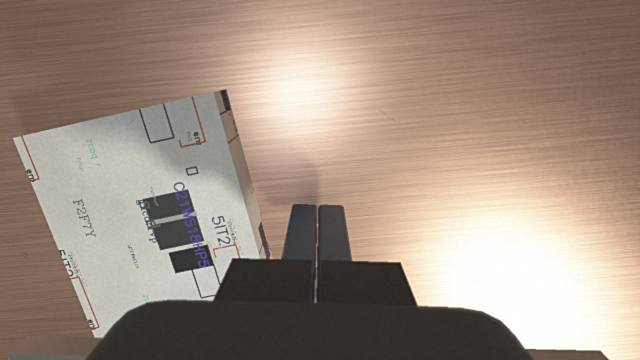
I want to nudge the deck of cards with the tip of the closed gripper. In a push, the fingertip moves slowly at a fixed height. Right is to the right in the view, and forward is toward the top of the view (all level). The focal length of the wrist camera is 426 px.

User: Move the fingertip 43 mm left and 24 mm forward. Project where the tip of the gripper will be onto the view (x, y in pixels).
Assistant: (192, 157)

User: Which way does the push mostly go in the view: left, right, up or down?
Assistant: left

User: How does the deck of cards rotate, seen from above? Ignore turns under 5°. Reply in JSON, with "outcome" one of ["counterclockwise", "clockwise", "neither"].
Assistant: {"outcome": "counterclockwise"}

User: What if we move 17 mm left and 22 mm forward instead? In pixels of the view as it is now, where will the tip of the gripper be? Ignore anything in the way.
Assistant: (269, 162)

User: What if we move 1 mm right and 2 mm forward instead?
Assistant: (321, 217)

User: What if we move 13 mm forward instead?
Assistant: (317, 188)

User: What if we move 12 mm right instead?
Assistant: (351, 223)
